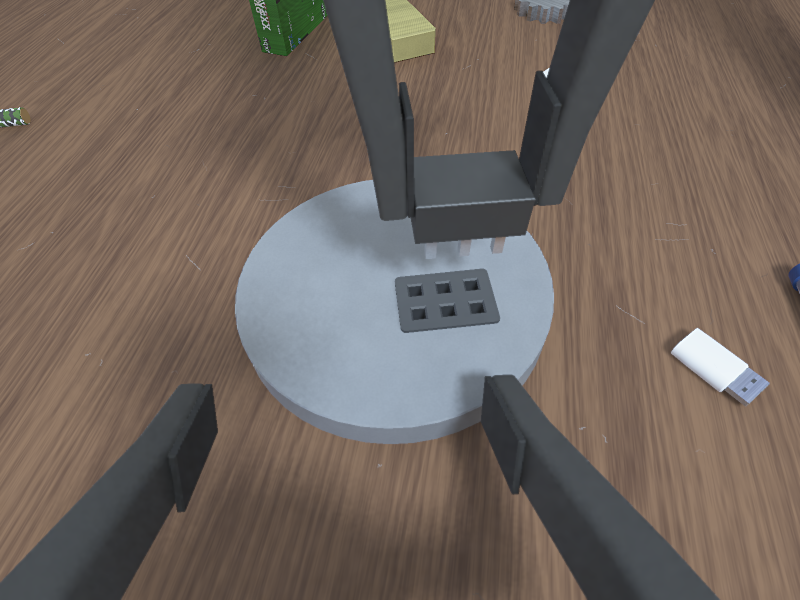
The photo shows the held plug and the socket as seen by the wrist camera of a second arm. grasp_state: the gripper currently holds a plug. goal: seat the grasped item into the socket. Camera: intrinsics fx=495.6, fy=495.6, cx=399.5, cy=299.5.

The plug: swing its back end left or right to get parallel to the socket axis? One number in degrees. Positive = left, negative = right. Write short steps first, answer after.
Lower end at (460, 240)
20 mm back along its center line: (465, 198)
If it were straight, that would be at (464, 198)
The difference has a component of 1.5 px right
At about 3.01 px/mm, that's 1.5 / 3.01 = 0.5 mm
Its back end leans asin(0.5 / 20) = 1° that way, so its lower end points left
Answer: 1
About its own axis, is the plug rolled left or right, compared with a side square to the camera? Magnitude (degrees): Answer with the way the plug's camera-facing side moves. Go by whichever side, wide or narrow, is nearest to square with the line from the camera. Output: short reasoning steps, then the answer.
Across its lower end, its midline runs from (422, 243) to (497, 237)
Square to the camera, that would run from (422, 236) to (498, 244)
So it's rolled about 16° right
Answer: 16 deg right
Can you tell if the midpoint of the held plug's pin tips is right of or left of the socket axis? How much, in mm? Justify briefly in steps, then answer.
Lower end at (460, 240), socket at (445, 298)
Gap along the axis ≈ 32.2 mm
Pushed straight in, it lands at (455, 294)
Its miss has a component of 8.9 px right
Scale that way ≈ 2.41 px/mm
Offset = 8.9 / 2.41 = 3.7 mm
Answer: 3.7 mm right
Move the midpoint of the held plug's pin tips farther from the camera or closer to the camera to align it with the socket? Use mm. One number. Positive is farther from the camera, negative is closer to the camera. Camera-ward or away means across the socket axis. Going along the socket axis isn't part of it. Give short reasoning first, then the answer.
Lower end at (460, 240), socket at (445, 298)
Gap along the axis ≈ 32.2 mm
Pushed straight in, it lands at (455, 294)
Its miss has a component of 4.5 px farther from the camera
Scale that way ≈ 1.89 px/mm
Offset = 4.5 / 1.89 = 2.4 mm
Answer: -2.4
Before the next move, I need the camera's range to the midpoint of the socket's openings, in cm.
20.7 cm
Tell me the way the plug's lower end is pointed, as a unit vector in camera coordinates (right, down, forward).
[0.00, 0.61, 0.79]
